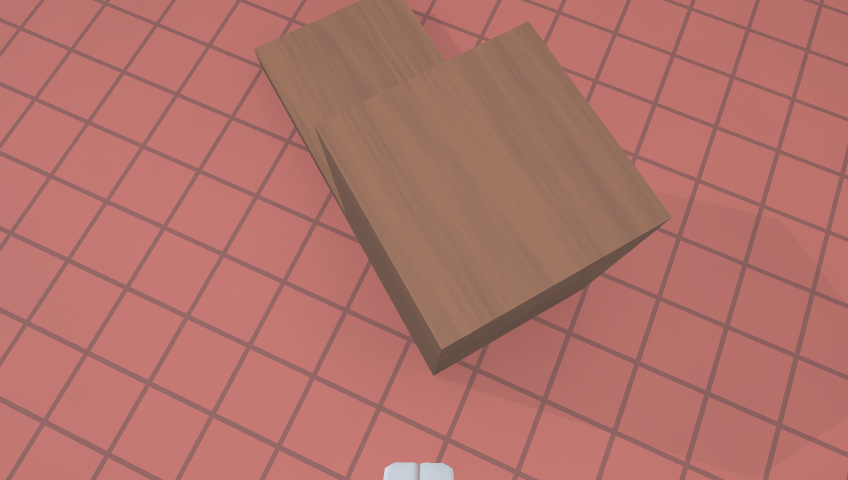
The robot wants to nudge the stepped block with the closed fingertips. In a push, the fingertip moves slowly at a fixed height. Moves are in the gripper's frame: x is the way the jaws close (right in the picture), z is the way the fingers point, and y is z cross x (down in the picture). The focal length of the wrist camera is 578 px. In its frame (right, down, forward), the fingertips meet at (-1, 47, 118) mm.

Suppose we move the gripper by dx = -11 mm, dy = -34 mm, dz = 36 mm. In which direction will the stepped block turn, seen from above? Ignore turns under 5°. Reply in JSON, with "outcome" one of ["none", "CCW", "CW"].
{"outcome": "none"}
